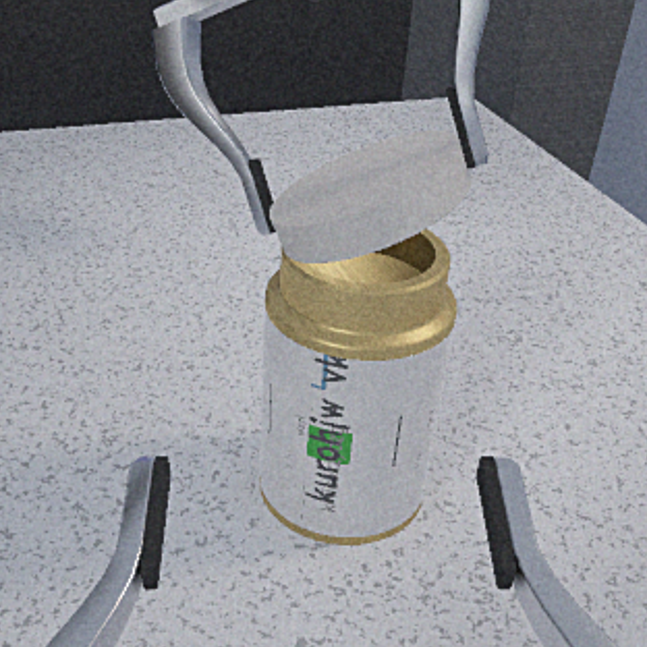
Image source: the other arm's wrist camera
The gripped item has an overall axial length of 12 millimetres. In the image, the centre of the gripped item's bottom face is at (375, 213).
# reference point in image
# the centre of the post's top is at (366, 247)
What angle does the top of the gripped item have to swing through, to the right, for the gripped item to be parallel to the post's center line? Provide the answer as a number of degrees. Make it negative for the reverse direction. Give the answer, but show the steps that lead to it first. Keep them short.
Leading end at (375, 213)
10 mm back along its center line: (363, 181)
If it were straight, that would be at (379, 181)
The difference has a component of 15.2 px to the left
At about 3.51 px/mm, that's 15.2 / 3.51 = 4.3 mm
Its top leans asin(4.3 / 10) = 25° that way, so its leading end points to the right
So: 25
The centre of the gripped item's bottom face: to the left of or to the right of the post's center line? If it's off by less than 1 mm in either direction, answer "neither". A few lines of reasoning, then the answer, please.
Leading end at (375, 213), post at (366, 247)
Gap along the axis ≈ 12.5 mm
Pushed straight on, it lands at (371, 251)
Its miss has a component of 5.7 px to the right
Scale that way ≈ 3.34 px/mm
Offset = 5.7 / 3.34 = 1.7 mm
So: Right
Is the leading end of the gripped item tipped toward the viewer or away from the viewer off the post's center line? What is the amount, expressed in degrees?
5 degrees toward
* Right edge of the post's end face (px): (447, 255)
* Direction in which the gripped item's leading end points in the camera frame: [0.38, 0.80, 0.46]
